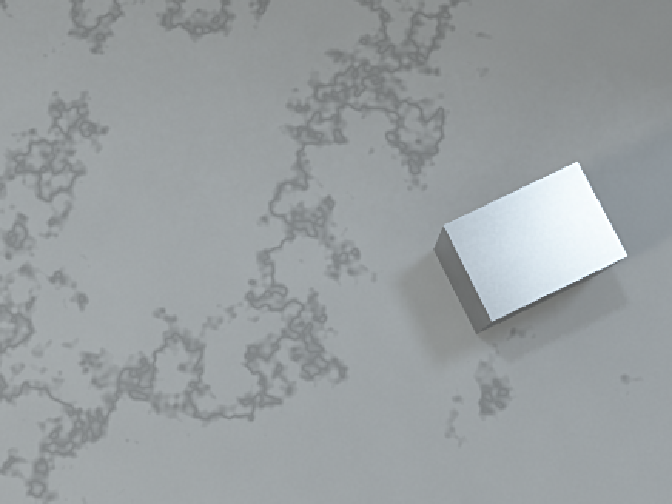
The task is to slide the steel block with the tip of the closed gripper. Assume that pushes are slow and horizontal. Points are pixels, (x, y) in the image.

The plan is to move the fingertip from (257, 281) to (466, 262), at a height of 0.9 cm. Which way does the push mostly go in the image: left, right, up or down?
right

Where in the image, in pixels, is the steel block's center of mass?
(524, 252)

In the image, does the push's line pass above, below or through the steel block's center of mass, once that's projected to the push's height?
Through it

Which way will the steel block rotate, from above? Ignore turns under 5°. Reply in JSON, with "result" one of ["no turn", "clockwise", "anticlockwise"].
{"result": "no turn"}
